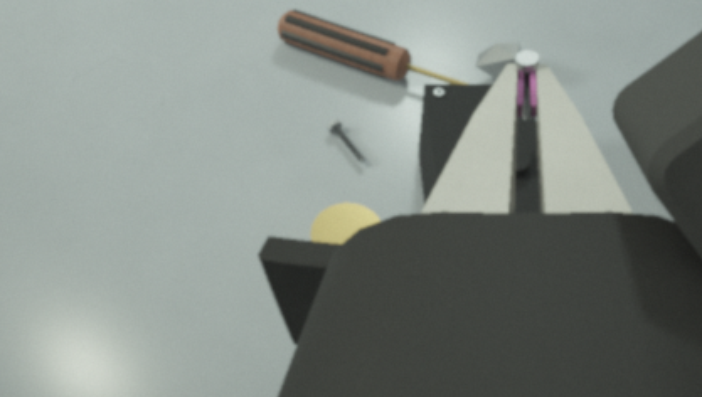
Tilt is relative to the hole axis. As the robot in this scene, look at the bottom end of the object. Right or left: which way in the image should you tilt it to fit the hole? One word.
left
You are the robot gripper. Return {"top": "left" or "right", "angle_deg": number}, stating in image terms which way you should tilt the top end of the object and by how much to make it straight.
{"top": "right", "angle_deg": 11}
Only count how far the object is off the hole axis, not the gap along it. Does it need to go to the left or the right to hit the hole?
left
